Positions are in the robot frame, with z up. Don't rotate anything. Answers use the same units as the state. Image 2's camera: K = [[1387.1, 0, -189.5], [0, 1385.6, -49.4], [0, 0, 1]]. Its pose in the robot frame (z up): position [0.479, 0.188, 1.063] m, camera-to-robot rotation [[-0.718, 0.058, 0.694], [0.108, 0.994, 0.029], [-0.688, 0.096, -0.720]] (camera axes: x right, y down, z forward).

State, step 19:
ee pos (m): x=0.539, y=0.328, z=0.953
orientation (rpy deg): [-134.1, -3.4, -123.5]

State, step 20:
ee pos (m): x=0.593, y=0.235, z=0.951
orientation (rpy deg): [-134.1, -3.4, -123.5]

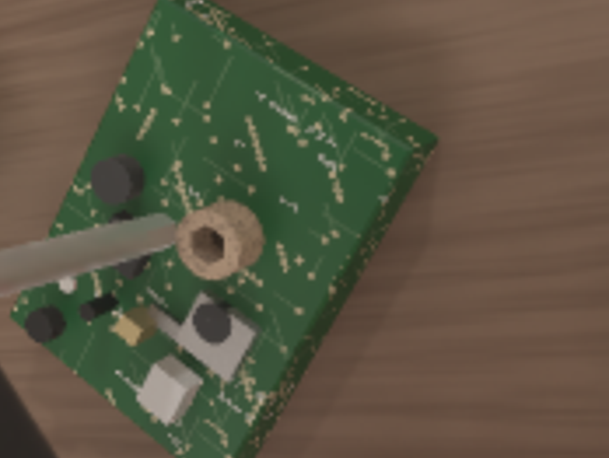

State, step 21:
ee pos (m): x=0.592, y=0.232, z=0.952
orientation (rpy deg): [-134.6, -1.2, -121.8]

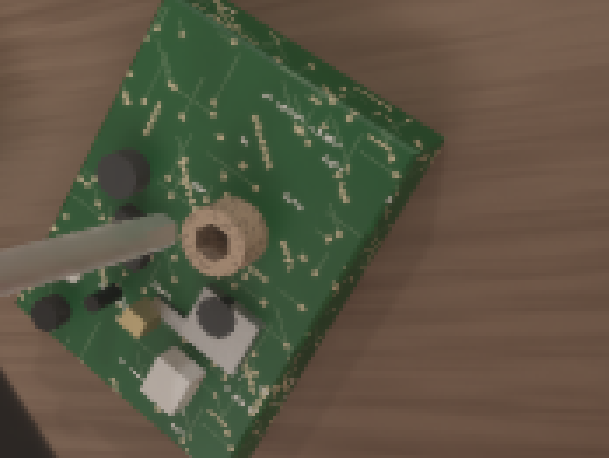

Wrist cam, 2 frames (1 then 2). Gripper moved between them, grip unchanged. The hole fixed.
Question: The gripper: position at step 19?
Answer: x=0.539, y=0.328, z=0.953
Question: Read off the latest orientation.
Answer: [-134.6, -1.2, -121.8]
